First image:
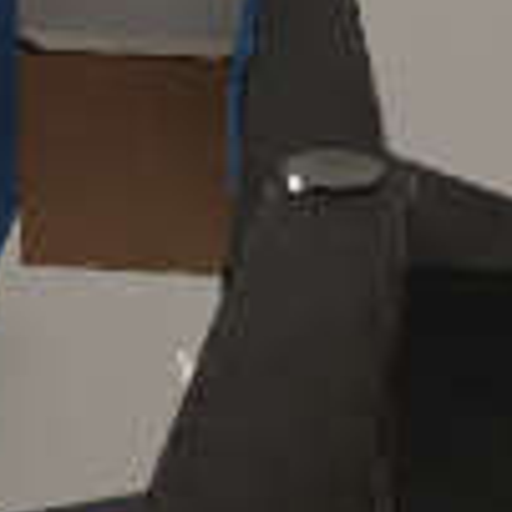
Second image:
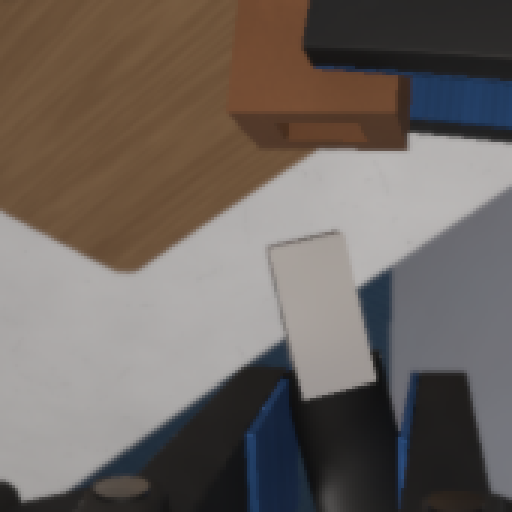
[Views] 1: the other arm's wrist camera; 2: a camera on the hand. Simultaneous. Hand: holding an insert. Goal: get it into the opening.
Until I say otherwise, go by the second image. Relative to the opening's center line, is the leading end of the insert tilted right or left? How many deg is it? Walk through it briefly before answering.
Leading end at (303, 239)
30 mm back along its center line: (356, 467)
If it were straight, that would be at (294, 484)
The difference has a component of 62.8 px right
At about 7.95 px/mm, that's 62.8 / 7.95 = 7.9 mm
Its rear end leans asin(7.9 / 30) = 15° that way, so its leading end points left
So: Left, 15 deg
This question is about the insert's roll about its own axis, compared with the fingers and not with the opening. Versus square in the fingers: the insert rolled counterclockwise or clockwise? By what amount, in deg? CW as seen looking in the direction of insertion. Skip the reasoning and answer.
Clockwise, 16 deg
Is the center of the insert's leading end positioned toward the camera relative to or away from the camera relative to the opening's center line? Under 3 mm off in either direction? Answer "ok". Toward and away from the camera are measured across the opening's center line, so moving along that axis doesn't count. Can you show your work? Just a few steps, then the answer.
The second image: leading end at (303, 239), opening at (321, 132)
The first image: leading end at (224, 346), opening at (143, 226)
Let g be the gap along the axis, d the offset away from the second image's camera, and s the offset to the right in the second image
s ≈ -1.4 mm
In the second image it looks 13.2 mm out along the axis: 0.97 g + 0.26 d = 13.2
In the first image it looks 6.9 mm across the axis (right is positive): 1.0 d + 0.08 s = 6.9
Solving: g = 11.7 mm, d = 7.0 mm
So: Away
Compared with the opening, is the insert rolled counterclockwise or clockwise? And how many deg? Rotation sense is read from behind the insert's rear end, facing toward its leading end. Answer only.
Clockwise, 17 deg
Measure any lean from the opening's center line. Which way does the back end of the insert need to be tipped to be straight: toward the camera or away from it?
The back end needs to be tipped toward the camera.
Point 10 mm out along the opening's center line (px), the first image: (143, 336)
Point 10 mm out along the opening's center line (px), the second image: (316, 215)
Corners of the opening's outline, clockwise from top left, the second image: (275, 123), (358, 124), (366, 140), (288, 139)
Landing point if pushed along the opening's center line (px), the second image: (309, 145)
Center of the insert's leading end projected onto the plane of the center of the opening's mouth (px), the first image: (226, 218)
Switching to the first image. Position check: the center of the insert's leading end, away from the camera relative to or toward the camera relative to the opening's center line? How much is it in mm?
Away, 2.2 mm
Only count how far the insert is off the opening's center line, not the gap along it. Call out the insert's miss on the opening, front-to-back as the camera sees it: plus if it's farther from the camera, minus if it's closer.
+2.2 mm
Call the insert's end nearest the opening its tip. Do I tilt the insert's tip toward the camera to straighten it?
Yes.
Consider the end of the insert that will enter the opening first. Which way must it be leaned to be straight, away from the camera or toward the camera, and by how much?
Toward the camera, 14°
